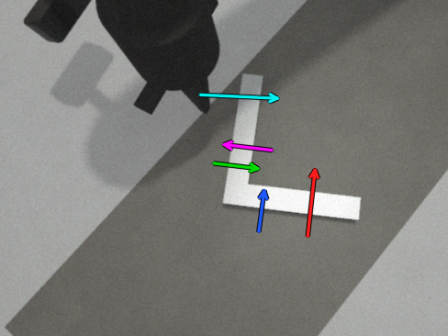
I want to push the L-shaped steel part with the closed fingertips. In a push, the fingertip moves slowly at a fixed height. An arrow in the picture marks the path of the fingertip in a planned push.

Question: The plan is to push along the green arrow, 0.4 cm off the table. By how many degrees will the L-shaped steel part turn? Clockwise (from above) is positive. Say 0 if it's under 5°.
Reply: 0
